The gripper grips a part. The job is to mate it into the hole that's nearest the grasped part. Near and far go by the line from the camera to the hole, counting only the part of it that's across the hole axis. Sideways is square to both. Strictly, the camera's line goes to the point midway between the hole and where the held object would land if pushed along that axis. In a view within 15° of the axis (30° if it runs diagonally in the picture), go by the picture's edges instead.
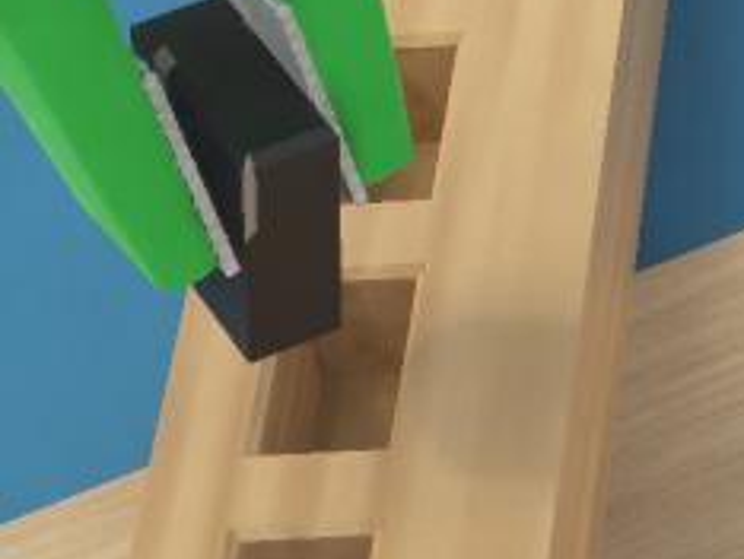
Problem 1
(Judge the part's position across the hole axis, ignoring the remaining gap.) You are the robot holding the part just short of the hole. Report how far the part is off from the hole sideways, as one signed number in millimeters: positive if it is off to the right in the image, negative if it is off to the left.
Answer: -4.7 mm

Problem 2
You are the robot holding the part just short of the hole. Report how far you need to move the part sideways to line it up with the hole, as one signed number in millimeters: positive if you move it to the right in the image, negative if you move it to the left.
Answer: +4.7 mm

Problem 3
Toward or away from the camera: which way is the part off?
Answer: Toward the camera

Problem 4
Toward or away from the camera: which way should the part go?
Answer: Away from the camera

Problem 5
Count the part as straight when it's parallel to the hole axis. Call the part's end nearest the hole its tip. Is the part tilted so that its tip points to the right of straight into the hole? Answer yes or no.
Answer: no

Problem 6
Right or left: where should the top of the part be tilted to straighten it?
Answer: left

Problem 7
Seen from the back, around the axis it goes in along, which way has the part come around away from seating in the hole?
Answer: Counterclockwise

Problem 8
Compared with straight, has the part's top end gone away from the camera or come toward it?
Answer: Toward

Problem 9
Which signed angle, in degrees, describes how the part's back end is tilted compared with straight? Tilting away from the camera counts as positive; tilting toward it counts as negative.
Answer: -8°
